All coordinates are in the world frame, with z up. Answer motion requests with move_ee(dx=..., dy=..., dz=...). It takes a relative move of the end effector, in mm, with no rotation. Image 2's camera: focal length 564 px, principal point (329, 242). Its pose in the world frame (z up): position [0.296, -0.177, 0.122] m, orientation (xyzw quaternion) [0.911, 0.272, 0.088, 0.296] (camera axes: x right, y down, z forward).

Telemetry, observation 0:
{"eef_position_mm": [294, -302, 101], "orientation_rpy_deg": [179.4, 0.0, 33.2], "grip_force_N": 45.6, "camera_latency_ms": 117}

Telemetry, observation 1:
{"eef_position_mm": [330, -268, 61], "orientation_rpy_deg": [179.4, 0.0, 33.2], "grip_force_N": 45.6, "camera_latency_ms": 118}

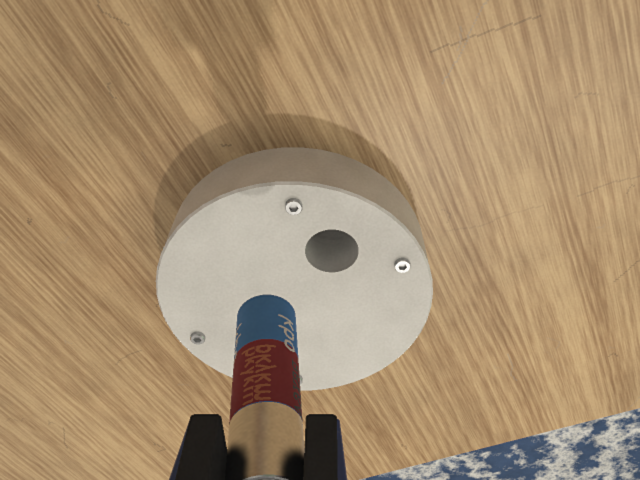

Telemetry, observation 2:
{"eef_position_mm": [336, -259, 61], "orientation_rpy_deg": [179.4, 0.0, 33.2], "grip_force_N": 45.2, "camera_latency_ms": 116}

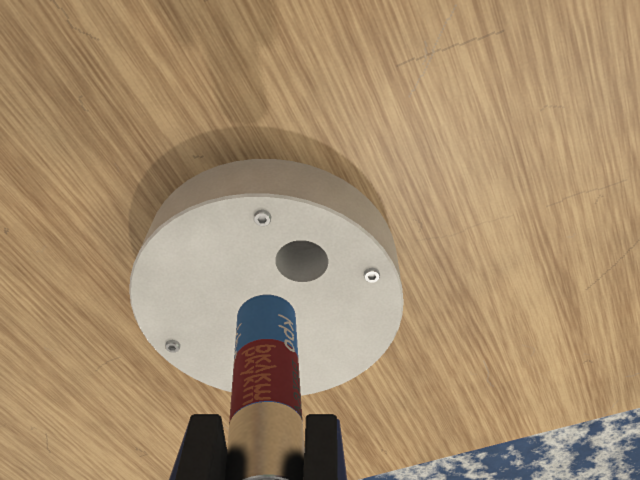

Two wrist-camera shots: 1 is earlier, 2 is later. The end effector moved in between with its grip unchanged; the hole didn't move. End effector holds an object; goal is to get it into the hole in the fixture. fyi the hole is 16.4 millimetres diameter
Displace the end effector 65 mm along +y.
move_ee(dx=0, dy=65, dz=0)
